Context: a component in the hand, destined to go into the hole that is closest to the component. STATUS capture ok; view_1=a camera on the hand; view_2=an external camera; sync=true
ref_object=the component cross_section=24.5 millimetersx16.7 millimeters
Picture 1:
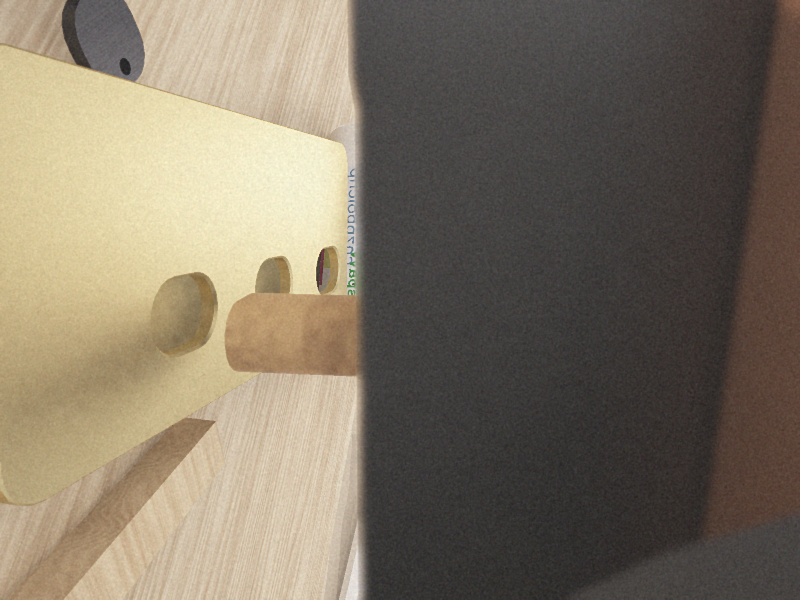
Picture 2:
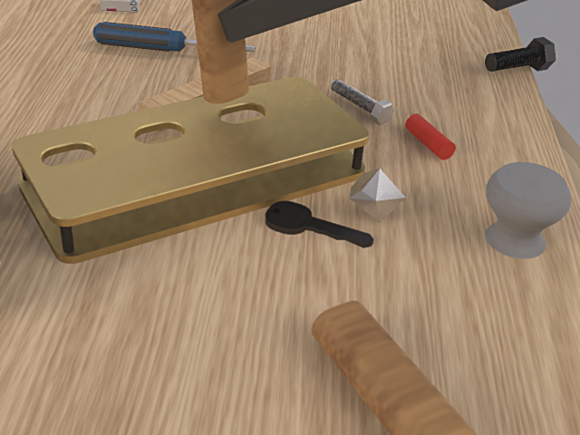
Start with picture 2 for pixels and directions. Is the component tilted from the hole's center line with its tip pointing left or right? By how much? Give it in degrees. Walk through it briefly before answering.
Tip at (226, 92)
30 mm back along its center line: (221, 39)
If it were straight, that would be at (226, 37)
The difference has a component of 5.8 px left
At about 2.06 px/mm, that's 5.8 / 2.06 = 2.8 mm
Its tail end leans asin(2.8 / 30) = 5° that way, so its tip points right
So: right, 5°
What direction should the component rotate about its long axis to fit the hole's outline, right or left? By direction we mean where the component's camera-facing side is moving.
left
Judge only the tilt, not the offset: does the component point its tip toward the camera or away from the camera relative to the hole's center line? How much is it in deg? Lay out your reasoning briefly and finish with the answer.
Tip at (226, 92)
30 mm back along its center line: (221, 39)
If it were straight, that would be at (226, 37)
The difference has a component of 1.7 px toward the camera
At about 0.88 px/mm, that's 1.7 / 0.88 = 1.9 mm
Its tail end leans asin(1.9 / 30) = 4° that way, so its tip points away from the camera
So: away, 4°
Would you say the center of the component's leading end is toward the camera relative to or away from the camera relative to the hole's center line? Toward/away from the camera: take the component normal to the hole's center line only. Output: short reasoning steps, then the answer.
Picture 2: tip at (226, 92), hole at (242, 112)
Picture 1: tip at (246, 330), hole at (187, 313)
Let g be the gap along the axis, d the offset away from picture 2's camera, and s the offset to the right in picture 2
s ≈ -8.3 mm
In picture 2 it looks 10.0 mm out along the axis: 0.87 g + 0.5 d + 0.01 s = 10.0
In picture 1 it looks 3.2 mm across the axis (down is positive): 0.96 d - 0.26 s = 3.2
Solving: g = 11.0 mm, d = 1.1 mm
So: away
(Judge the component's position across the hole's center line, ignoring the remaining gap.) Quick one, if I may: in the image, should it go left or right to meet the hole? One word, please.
right
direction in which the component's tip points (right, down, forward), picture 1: [-0.99, -0.02, 0.13]
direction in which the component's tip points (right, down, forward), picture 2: [0.03, 0.76, 0.65]
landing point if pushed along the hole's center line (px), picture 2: (226, 111)
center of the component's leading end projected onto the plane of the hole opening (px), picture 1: (204, 327)
